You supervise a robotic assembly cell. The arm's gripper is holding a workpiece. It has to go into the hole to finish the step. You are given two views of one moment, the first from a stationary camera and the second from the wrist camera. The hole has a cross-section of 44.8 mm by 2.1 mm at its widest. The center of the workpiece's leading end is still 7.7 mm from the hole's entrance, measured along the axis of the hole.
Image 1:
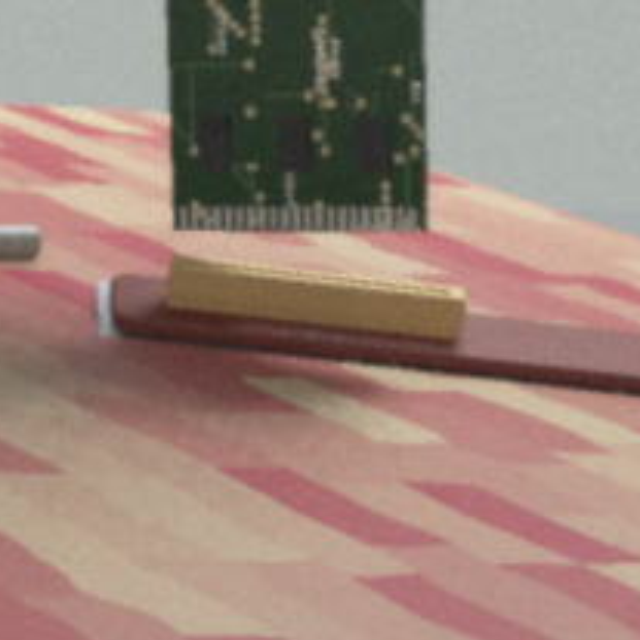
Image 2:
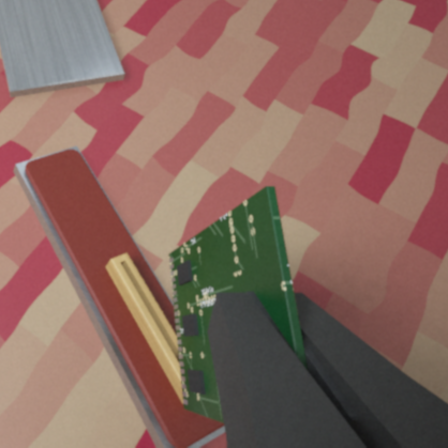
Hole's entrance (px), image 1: (319, 276)
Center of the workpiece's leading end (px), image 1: (299, 231)
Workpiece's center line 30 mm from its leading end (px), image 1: (294, 48)
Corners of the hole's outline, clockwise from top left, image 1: (185, 259), (451, 290), (452, 294), (185, 263)
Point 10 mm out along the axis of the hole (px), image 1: (328, 219)
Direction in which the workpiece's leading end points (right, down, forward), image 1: [0.04, 0.97, 0.23]
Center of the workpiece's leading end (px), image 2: (178, 327)
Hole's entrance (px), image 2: (158, 322)
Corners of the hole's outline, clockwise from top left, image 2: (120, 262), (125, 260), (202, 390), (196, 393)
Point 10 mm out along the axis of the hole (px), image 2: (170, 312)
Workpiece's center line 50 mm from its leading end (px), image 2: (255, 314)
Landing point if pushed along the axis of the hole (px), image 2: (168, 334)
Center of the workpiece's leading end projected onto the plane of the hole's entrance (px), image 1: (292, 275)
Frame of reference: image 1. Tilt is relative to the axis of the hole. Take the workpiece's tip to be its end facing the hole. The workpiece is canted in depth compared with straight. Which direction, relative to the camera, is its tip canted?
Toward the camera
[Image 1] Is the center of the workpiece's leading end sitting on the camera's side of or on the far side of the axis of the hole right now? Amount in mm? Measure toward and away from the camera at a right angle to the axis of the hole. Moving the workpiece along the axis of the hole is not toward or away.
Camera's side, 1.4 mm
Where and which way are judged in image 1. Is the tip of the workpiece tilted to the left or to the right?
The tip is tilted to the right.
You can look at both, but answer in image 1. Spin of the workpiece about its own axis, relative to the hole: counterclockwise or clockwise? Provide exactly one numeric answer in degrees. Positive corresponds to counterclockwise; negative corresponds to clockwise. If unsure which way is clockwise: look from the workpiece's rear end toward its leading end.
-24
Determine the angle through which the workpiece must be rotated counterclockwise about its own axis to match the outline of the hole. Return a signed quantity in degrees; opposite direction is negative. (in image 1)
24
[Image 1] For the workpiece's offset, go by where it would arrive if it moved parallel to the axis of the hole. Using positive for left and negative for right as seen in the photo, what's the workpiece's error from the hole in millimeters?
+4.4 mm
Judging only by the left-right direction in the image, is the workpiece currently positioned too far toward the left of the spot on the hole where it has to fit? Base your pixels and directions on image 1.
Yes
